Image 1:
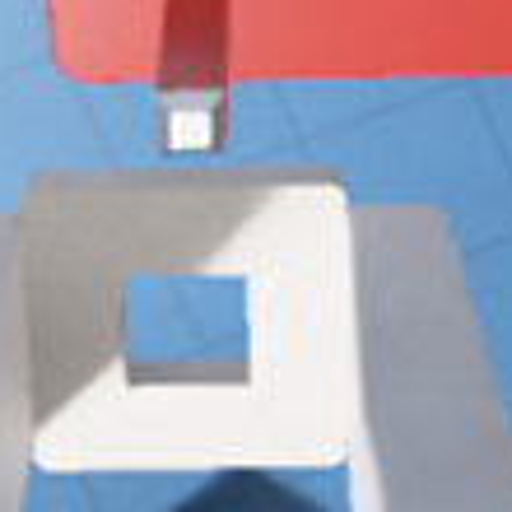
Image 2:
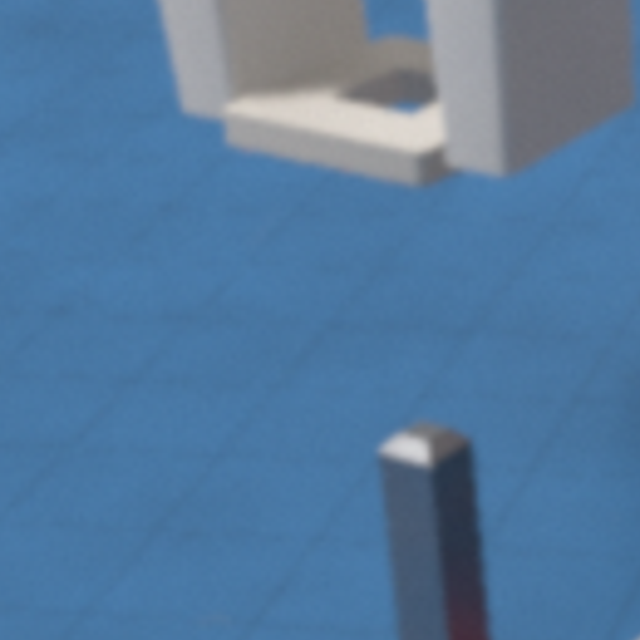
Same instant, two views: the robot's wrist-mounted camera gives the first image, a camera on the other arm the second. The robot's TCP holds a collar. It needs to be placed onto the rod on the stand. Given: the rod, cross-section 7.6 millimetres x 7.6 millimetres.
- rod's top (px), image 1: [190, 130]
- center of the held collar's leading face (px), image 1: [187, 305]
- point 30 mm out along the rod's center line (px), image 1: [180, 279]
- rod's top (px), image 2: [424, 431]
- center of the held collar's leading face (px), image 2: [408, 125]
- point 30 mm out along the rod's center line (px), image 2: [399, 185]
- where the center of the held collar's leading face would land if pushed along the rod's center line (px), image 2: [437, 427]
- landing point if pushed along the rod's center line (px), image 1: [198, 119]

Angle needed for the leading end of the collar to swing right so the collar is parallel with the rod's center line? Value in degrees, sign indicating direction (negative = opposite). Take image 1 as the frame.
1

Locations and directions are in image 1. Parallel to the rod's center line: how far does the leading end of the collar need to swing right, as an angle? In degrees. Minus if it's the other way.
1

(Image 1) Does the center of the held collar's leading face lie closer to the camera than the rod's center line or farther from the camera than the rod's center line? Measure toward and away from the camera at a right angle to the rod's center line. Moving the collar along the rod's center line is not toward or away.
closer

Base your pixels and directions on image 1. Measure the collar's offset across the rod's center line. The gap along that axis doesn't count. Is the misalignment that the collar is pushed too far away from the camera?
No
